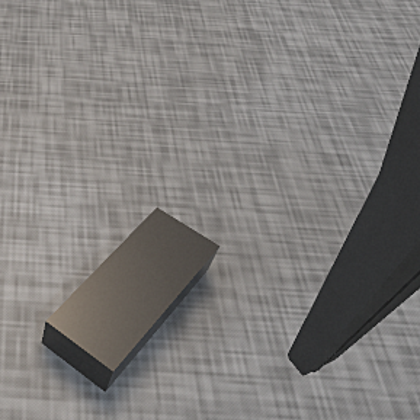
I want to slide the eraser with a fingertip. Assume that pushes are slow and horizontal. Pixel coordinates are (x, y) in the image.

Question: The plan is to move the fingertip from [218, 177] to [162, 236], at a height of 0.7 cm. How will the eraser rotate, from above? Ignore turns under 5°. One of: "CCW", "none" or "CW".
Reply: none
